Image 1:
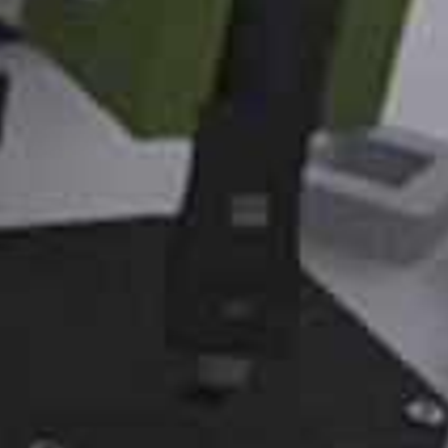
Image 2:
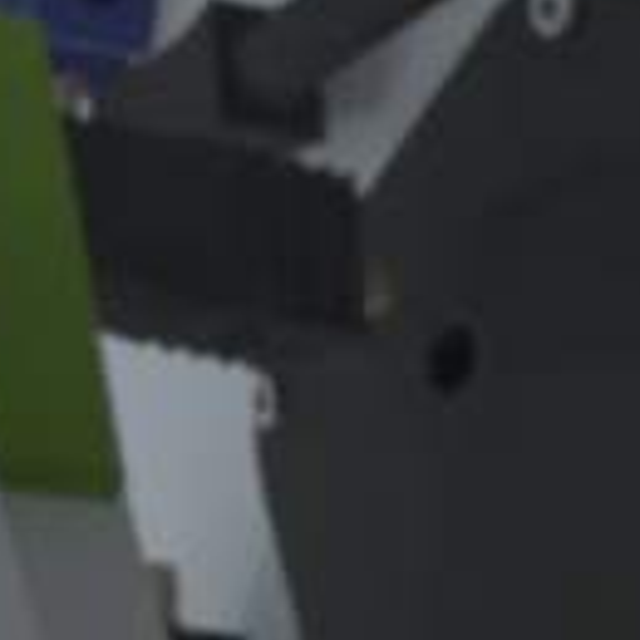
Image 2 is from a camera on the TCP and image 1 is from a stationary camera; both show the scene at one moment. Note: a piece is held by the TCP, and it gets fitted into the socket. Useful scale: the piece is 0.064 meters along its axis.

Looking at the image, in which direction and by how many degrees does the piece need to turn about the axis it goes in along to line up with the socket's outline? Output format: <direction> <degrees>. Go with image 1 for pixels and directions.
counterclockwise 24
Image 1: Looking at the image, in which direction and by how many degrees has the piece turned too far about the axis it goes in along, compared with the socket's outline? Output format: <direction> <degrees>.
clockwise 24
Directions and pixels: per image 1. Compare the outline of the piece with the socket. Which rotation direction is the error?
Clockwise
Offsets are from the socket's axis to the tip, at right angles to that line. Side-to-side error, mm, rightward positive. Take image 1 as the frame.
2.0 mm
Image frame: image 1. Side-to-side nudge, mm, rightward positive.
-2.0 mm
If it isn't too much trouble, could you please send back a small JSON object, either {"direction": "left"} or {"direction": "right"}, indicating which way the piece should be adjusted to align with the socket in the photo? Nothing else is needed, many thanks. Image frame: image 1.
{"direction": "left"}
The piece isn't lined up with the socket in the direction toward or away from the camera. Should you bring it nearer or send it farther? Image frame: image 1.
Farther
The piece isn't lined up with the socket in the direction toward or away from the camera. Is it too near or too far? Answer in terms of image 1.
Too near
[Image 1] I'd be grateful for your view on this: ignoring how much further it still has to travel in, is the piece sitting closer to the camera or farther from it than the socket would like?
closer
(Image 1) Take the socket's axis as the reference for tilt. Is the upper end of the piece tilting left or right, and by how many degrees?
Left, 4 degrees
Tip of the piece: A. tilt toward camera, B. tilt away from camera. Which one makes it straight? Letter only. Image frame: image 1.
A
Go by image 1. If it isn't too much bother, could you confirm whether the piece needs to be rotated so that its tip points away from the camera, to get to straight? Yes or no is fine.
No
